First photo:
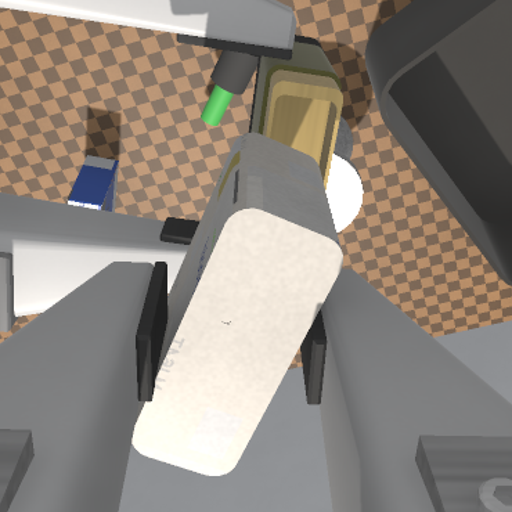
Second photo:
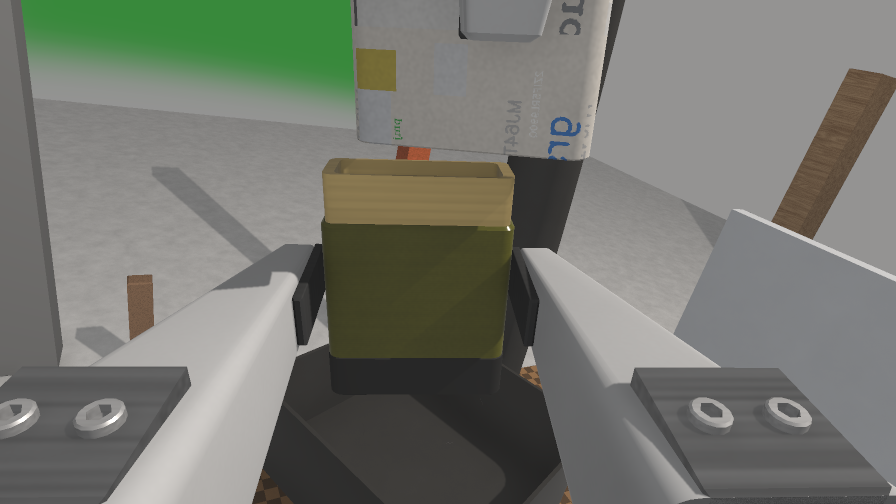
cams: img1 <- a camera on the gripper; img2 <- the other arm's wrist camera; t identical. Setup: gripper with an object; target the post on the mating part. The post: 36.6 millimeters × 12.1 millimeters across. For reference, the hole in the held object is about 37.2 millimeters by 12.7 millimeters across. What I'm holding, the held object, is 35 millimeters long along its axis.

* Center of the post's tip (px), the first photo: [292, 188]
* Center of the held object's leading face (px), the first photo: [237, 247]
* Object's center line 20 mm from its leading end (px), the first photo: [234, 301]
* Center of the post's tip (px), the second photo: [419, 167]
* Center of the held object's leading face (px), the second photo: [473, 141]
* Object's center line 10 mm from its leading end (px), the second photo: [476, 82]
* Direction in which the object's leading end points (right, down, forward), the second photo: [-0.03, 0.90, 0.43]
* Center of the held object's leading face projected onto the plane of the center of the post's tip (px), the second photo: [470, 181]
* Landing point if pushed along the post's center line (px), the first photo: [237, 230]
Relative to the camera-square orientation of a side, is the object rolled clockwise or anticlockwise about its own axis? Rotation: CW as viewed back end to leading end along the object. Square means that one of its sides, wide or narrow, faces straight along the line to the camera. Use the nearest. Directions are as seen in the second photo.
Clockwise
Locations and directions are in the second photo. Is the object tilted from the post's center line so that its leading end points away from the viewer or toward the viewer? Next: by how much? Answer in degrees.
Away, 1°
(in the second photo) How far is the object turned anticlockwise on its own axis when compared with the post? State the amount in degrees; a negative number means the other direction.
-16
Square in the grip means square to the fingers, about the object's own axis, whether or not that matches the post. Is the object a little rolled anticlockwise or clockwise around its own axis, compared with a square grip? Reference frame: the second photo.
Clockwise
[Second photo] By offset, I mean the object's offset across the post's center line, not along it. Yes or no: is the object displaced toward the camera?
Yes
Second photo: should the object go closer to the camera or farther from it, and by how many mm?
farther from the camera, 8 mm
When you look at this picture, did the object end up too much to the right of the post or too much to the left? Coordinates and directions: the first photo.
left
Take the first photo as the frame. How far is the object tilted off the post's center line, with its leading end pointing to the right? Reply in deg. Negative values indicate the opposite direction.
1
